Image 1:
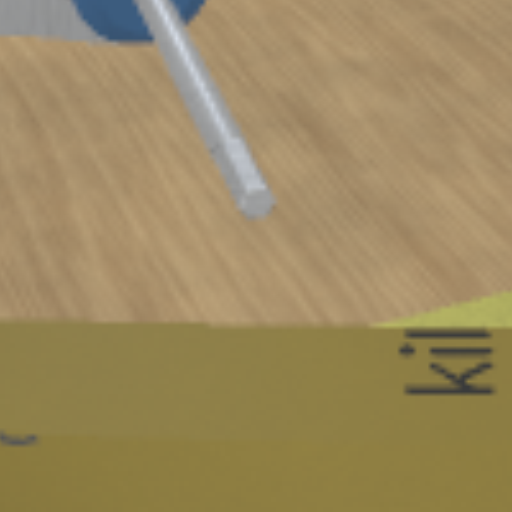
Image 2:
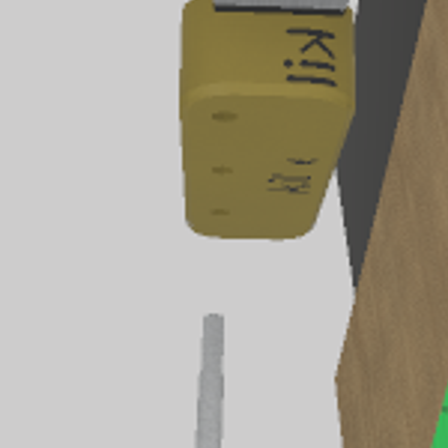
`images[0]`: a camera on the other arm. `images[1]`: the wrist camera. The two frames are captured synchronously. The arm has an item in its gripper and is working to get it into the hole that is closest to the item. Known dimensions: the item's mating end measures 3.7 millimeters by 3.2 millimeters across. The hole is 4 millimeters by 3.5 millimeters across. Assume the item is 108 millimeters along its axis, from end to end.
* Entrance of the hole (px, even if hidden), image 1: (304, 381)
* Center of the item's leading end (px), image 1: (257, 205)
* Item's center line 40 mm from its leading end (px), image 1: (163, 22)
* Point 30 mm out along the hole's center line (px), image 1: (319, 193)
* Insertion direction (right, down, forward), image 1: [-0.02, 0.47, -0.88]
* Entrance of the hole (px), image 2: (222, 170)
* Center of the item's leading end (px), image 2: (213, 318)
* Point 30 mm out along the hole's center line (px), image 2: (218, 349)
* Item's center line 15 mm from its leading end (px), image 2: (210, 406)
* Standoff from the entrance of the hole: 26 mm
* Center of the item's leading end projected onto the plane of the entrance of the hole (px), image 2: (217, 158)
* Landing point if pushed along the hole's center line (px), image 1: (235, 371)

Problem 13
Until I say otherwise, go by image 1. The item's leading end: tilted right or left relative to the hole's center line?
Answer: Right

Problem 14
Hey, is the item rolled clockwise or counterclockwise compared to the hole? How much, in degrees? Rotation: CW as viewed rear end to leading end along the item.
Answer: Can't tell exactly from this view: somewhere between 10.0 deg clockwise and 20.0 deg counterclockwise. A closer look or another angle would help.
